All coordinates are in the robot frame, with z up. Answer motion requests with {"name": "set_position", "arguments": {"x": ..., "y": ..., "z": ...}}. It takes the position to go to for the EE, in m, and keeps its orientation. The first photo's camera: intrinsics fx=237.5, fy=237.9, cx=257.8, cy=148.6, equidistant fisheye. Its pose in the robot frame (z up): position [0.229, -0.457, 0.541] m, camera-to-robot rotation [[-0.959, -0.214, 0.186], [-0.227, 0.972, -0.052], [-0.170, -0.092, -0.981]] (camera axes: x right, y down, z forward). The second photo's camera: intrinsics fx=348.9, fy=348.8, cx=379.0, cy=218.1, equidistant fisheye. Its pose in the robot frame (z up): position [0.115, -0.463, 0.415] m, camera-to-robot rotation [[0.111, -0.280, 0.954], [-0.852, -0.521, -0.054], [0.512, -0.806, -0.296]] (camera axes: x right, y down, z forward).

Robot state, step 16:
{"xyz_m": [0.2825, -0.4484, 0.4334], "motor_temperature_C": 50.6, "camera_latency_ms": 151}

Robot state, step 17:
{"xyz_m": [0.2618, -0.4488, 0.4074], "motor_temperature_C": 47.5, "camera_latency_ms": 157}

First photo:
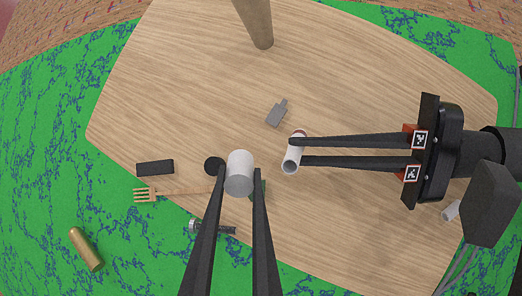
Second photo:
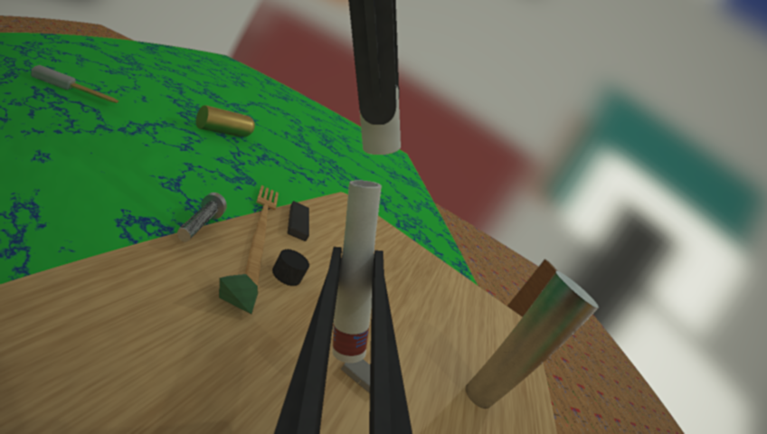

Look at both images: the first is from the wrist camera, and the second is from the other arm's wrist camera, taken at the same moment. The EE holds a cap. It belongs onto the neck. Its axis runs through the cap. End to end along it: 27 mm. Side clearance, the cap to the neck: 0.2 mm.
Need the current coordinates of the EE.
[0.2618, -0.4488, 0.4074]

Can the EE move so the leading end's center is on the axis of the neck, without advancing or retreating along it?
{"name": "set_position", "arguments": {"x": 0.2313, "y": -0.4474, "z": 0.4068}}
